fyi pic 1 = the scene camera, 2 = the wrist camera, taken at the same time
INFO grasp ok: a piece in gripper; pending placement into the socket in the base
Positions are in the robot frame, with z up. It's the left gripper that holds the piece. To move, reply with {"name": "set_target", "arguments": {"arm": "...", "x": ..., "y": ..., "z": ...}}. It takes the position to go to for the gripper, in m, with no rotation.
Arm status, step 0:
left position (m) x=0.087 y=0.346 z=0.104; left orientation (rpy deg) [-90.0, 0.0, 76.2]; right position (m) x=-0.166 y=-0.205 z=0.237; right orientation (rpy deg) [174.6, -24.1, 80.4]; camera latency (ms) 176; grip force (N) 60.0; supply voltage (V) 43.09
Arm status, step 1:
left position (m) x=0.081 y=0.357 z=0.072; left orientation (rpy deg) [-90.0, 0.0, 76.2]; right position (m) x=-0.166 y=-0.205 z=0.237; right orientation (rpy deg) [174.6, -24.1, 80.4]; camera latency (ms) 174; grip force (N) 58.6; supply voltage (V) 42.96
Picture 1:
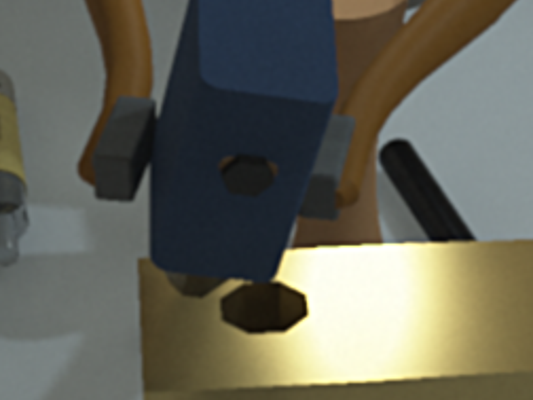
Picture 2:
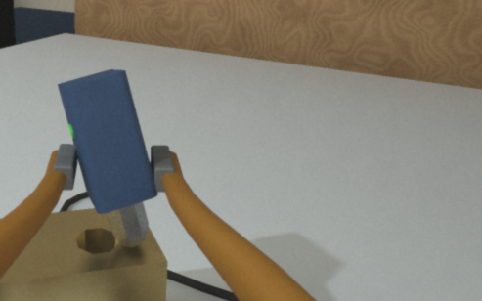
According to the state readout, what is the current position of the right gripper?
x=-0.166 y=-0.205 z=0.237

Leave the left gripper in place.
{"name": "set_target", "arguments": {"arm": "left", "x": 0.081, "y": 0.357, "z": 0.072}}

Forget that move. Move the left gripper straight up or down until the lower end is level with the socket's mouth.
{"name": "set_target", "arguments": {"arm": "left", "x": 0.081, "y": 0.357, "z": 0.070}}
